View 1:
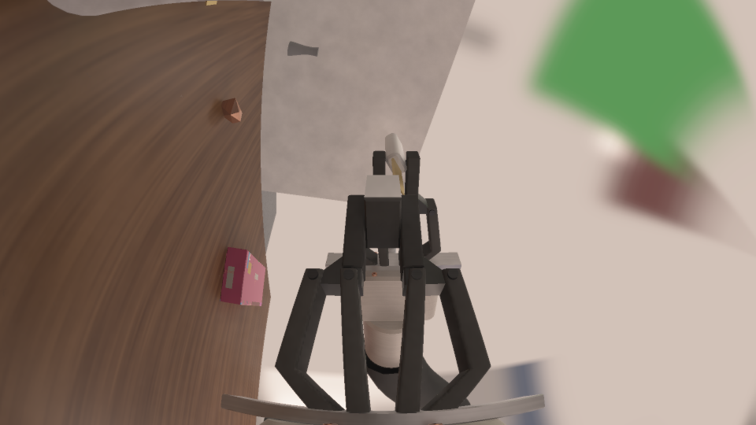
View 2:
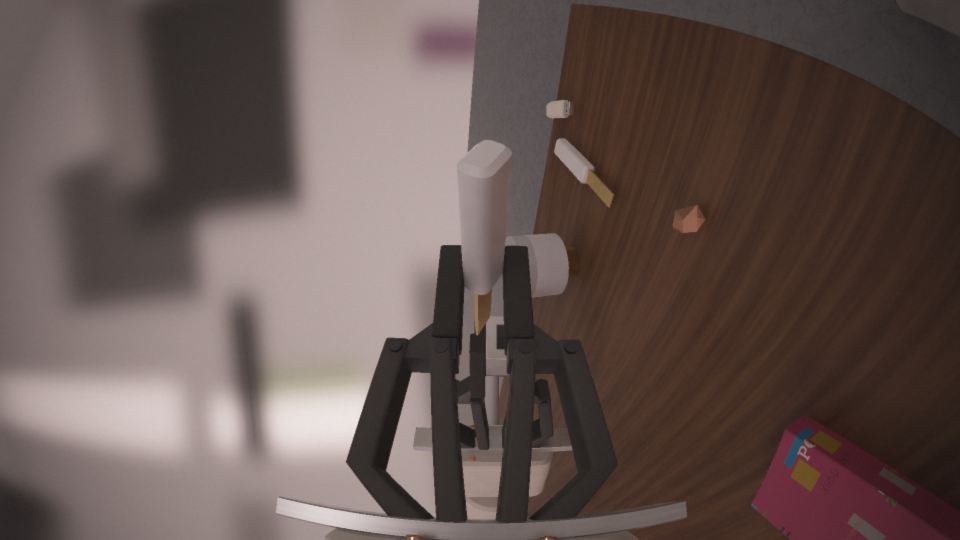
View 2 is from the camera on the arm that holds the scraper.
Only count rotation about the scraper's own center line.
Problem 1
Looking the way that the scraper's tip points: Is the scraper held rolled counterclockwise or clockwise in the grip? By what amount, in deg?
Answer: 29° clockwise

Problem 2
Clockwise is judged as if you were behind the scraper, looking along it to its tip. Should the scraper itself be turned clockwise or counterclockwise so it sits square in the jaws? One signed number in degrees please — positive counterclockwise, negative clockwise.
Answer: 29

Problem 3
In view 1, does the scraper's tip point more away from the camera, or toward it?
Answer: Toward

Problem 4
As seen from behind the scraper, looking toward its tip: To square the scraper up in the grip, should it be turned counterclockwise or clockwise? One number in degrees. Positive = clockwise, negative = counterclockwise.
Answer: -29
